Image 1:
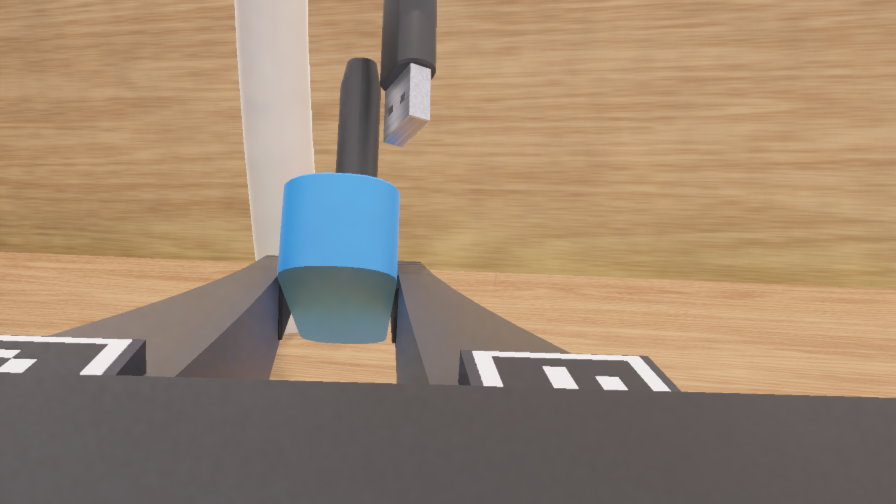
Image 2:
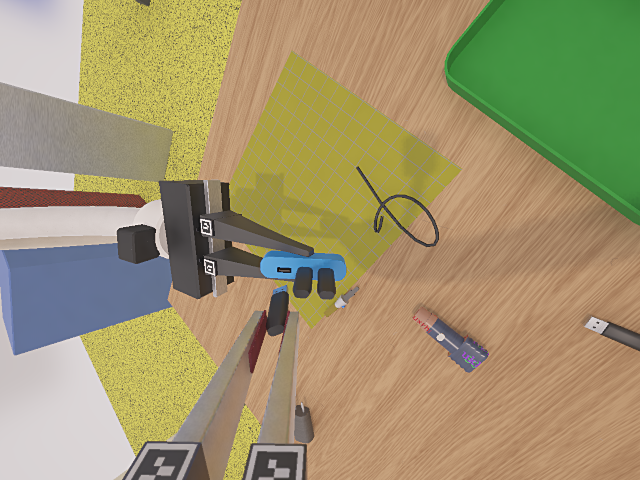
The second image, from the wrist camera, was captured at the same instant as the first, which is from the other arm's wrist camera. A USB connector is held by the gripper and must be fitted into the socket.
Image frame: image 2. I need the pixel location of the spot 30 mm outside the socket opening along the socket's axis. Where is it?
(278, 286)

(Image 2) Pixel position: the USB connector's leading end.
(280, 289)

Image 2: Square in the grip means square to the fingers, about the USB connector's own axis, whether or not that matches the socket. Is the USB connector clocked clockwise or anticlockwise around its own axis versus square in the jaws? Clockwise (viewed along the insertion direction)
anticlockwise

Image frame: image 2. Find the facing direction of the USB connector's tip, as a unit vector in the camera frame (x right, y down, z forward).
[-0.10, -0.29, 0.95]

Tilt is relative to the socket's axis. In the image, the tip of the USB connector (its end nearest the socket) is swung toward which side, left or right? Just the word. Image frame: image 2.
left

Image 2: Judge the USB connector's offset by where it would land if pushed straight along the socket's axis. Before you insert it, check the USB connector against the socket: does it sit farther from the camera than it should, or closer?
Farther

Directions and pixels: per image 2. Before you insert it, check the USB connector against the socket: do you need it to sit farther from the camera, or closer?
Closer

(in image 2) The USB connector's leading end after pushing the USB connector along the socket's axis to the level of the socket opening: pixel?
(284, 280)

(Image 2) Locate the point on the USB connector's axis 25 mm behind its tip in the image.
(278, 306)

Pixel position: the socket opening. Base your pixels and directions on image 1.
(353, 212)

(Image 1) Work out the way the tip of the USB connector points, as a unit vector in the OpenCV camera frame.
[-0.01, 0.93, -0.37]

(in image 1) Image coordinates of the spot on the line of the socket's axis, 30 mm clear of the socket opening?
(360, 69)

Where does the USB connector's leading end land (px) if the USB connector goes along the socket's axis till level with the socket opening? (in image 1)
(403, 215)

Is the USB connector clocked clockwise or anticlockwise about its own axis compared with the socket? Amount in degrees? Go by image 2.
23° anticlockwise

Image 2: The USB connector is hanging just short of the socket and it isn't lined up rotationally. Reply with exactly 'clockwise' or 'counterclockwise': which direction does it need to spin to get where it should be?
clockwise

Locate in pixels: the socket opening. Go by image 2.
(284, 270)

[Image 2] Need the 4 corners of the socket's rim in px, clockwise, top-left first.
(277, 267), (291, 267), (291, 273), (277, 272)

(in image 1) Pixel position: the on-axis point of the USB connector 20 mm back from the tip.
(408, 46)

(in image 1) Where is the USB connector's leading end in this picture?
(406, 132)

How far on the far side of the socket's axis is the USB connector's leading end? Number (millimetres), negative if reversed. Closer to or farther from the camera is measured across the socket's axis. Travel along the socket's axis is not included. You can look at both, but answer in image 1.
0.1
